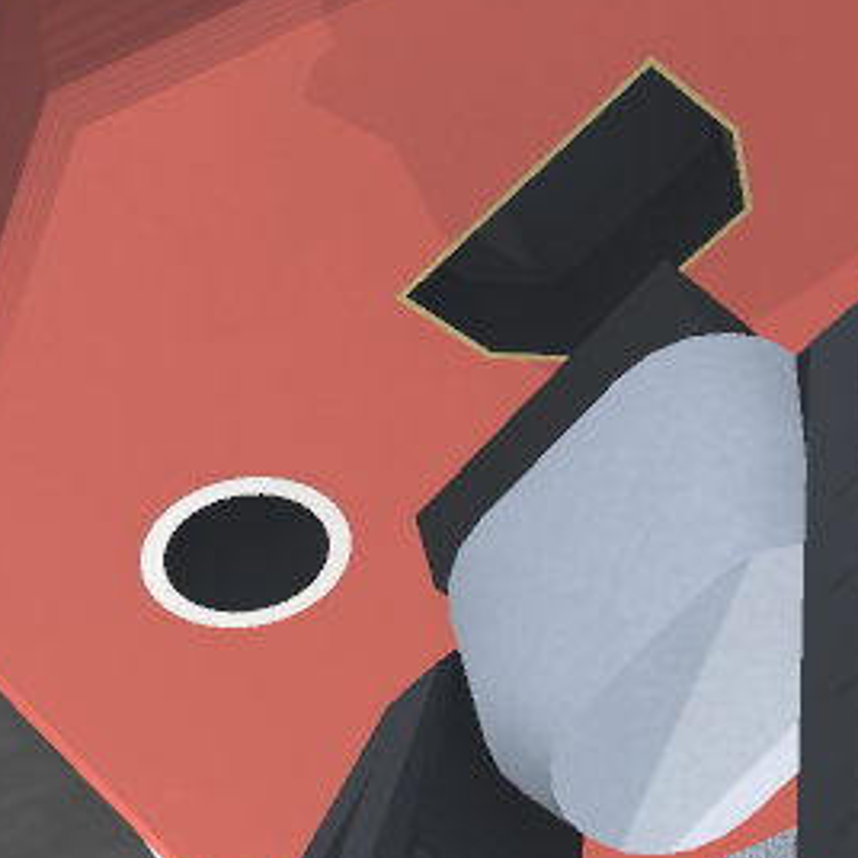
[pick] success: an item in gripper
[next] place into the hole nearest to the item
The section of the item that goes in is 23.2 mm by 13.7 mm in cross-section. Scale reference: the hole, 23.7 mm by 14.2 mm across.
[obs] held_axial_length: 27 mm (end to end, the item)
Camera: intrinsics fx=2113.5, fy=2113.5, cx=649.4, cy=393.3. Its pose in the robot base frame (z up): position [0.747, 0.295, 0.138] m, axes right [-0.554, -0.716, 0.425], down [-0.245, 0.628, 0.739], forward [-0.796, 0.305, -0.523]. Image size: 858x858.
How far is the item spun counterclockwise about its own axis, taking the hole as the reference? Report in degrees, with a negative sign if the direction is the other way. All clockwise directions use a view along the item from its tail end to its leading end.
0

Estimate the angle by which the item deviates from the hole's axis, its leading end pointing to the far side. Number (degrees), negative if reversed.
10

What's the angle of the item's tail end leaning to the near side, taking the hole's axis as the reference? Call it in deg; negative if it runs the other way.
10

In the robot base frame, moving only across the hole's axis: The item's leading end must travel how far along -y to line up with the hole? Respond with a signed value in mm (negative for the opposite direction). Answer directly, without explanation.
4.5

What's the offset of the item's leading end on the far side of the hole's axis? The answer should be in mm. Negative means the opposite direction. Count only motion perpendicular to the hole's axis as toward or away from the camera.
2.3

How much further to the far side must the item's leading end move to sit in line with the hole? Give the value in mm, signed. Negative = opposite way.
-2.3

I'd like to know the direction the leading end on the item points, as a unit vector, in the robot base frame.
[-0.41, 0.12, -0.90]

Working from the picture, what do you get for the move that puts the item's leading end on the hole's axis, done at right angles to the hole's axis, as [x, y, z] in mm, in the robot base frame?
[0.2, -4.5, -0.1]

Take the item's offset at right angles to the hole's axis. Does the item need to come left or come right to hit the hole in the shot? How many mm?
Right, 3.9 mm

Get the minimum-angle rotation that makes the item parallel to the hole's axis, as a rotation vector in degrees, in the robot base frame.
[-7, -8, 2]
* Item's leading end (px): (612, 443)
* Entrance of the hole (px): (595, 234)
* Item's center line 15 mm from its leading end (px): (671, 575)
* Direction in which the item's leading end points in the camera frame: [-0.24, -0.49, 0.84]
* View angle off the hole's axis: 39 deg
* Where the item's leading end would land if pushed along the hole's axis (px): (552, 278)
